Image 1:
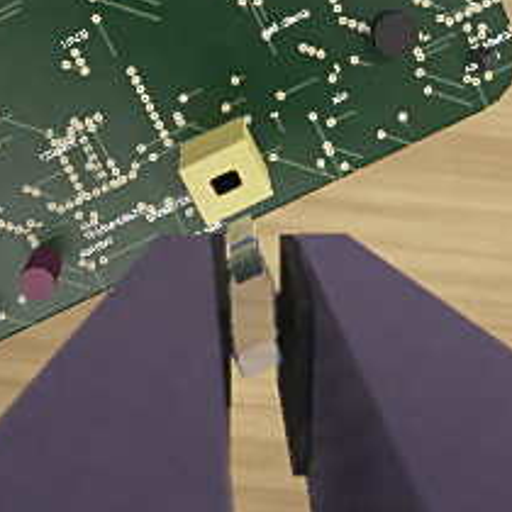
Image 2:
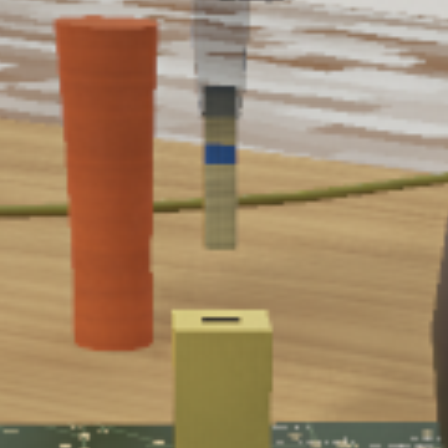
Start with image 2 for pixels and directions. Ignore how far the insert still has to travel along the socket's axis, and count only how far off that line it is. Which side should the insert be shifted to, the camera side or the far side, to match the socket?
The camera side, 4.4 mm.

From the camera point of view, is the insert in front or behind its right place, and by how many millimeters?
Behind, 4.4 mm
